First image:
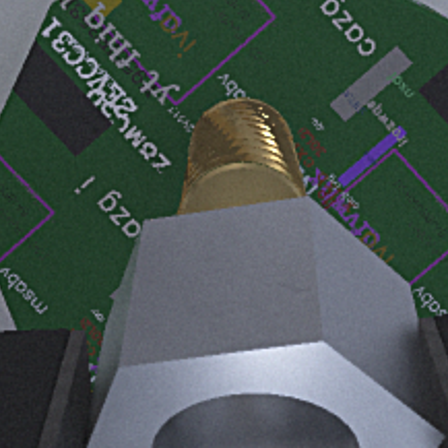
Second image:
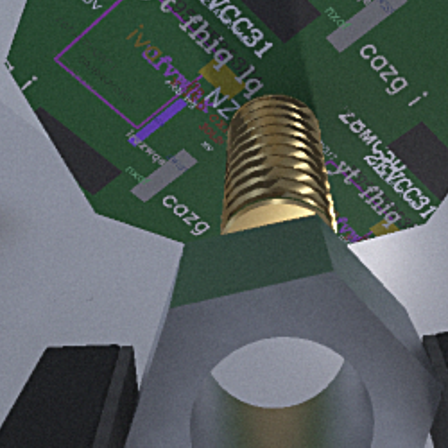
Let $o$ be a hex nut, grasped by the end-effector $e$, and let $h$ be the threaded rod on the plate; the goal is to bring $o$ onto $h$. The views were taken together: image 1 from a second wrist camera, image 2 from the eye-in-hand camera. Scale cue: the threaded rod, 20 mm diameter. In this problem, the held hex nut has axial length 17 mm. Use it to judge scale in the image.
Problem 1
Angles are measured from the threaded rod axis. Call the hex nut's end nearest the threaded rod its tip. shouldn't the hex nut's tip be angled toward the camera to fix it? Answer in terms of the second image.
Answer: yes
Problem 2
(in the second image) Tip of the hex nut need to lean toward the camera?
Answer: Yes
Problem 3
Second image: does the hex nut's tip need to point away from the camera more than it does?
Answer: no
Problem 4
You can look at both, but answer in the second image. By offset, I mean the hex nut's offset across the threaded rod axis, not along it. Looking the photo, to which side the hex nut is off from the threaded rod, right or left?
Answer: Left
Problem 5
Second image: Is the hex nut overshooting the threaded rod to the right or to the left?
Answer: left
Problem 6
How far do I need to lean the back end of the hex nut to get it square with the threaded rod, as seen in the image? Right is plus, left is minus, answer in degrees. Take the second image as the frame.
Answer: -2°
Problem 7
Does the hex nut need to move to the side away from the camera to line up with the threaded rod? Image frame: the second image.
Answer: Yes
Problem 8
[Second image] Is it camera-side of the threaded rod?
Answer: Yes.
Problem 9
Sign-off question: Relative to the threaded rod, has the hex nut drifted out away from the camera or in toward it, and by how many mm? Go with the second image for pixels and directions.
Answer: In toward the camera, 0.7 mm
